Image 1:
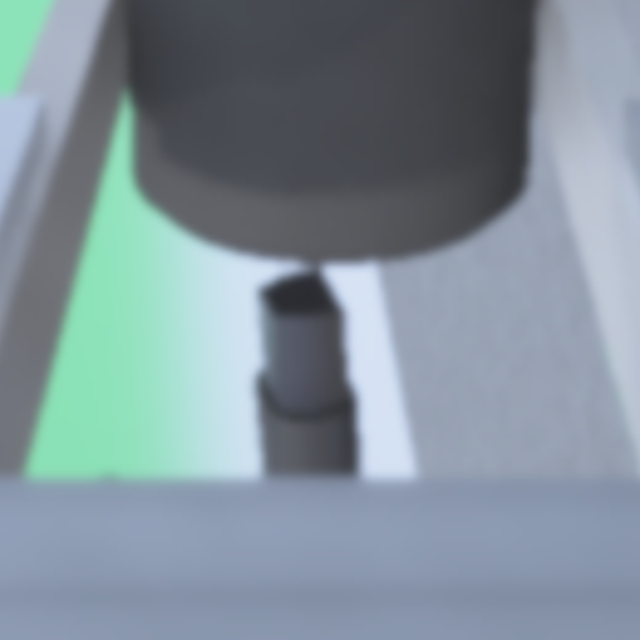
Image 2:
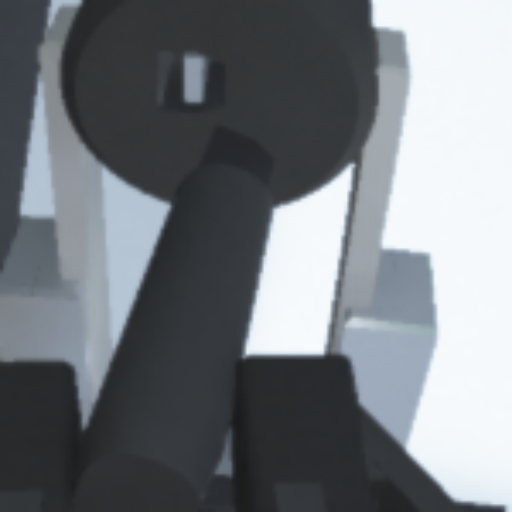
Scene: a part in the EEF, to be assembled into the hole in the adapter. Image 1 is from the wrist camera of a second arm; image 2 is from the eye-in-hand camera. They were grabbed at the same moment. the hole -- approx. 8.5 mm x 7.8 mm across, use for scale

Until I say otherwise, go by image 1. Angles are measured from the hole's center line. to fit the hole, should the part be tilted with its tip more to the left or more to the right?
right
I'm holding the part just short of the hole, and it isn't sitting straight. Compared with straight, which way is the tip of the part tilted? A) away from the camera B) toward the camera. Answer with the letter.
B
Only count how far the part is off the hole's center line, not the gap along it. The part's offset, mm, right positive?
-6.0 mm
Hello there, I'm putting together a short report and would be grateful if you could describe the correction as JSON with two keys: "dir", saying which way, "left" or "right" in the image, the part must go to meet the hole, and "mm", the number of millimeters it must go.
{"dir": "right", "mm": 6.0}
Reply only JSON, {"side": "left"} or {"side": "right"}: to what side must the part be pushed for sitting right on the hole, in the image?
{"side": "right"}
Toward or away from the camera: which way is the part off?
Toward the camera
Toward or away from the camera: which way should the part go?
Away from the camera
